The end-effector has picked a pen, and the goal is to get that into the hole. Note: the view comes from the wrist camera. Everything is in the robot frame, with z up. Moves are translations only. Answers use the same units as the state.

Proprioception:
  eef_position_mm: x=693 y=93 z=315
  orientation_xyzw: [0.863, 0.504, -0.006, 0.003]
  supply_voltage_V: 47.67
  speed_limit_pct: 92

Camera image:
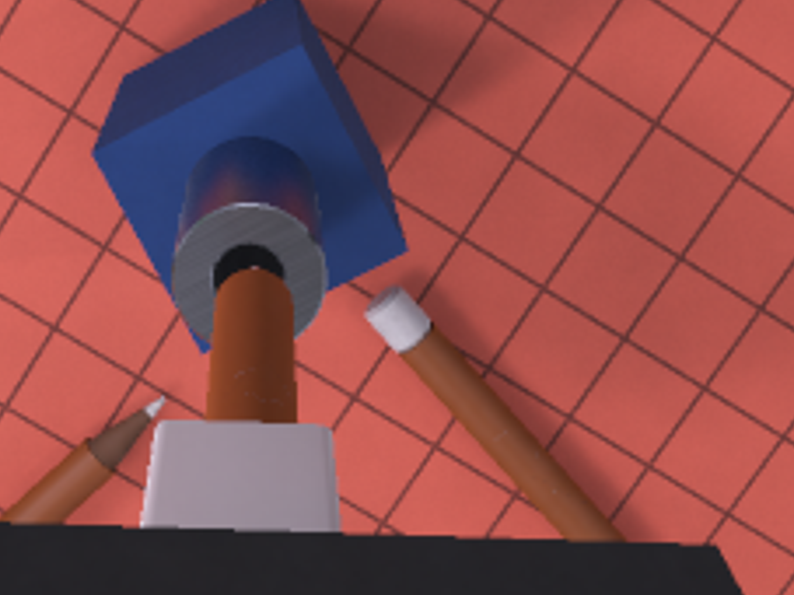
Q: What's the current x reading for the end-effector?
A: 693
